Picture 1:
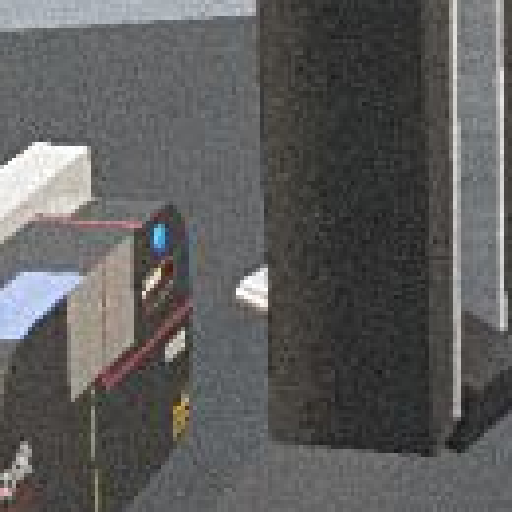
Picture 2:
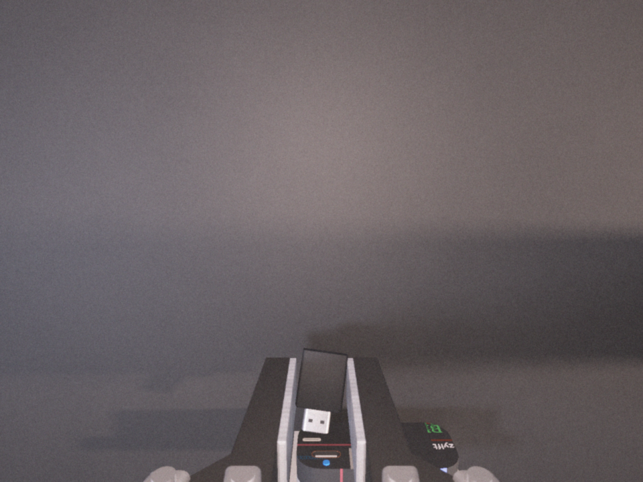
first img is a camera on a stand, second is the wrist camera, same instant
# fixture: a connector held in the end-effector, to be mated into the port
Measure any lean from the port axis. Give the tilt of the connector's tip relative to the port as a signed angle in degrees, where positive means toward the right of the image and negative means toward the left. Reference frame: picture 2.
-8°

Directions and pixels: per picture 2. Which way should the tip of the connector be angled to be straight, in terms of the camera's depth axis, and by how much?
Away from the camera, 19°

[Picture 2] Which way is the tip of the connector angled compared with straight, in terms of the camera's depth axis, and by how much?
Toward the camera, 19°

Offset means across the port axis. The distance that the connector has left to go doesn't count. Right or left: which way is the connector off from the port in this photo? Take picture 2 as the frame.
It's off to the left.

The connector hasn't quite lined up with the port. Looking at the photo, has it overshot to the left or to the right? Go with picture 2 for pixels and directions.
It has overshot to the left.

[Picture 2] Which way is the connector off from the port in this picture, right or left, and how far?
Left, 3.5 mm
